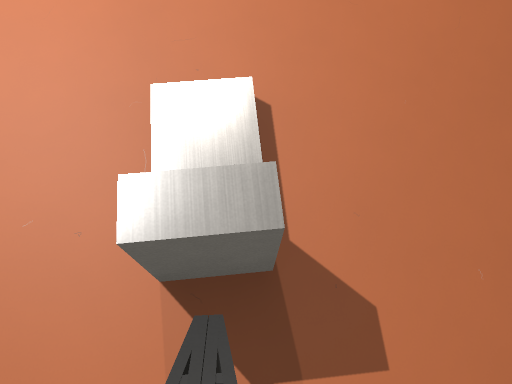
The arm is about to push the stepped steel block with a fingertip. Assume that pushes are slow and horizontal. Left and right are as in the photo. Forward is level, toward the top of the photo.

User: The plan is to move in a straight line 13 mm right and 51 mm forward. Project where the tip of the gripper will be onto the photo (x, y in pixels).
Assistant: [256, 161]

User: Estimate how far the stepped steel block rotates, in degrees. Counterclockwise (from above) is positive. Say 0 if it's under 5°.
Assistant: 24
